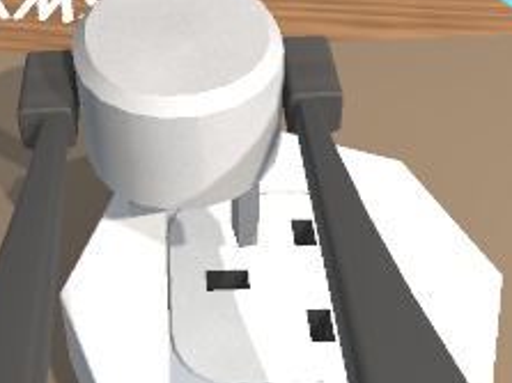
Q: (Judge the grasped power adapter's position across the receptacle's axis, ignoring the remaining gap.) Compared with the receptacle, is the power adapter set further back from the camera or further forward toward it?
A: Further back
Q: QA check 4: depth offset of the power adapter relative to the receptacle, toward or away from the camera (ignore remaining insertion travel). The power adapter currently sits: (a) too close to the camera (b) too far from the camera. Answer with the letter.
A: b
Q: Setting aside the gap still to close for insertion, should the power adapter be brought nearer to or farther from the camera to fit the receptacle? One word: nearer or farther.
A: nearer
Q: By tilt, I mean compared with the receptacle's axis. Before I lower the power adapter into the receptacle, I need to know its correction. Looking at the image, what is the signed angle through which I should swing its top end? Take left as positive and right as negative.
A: -2°
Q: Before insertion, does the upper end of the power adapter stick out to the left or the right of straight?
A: left
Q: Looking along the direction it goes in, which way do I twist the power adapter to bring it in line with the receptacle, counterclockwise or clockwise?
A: Twist it 9° clockwise.
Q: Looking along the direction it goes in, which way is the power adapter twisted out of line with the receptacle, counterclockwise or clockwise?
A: It's twisted 9° counterclockwise out of line.
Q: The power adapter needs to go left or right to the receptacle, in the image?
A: Right
